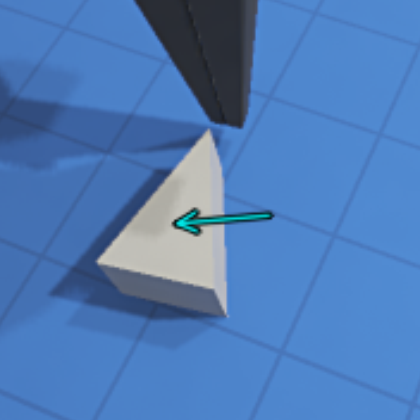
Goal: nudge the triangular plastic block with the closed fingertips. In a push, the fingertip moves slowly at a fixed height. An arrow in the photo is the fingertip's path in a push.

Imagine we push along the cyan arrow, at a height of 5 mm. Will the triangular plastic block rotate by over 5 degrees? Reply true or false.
true
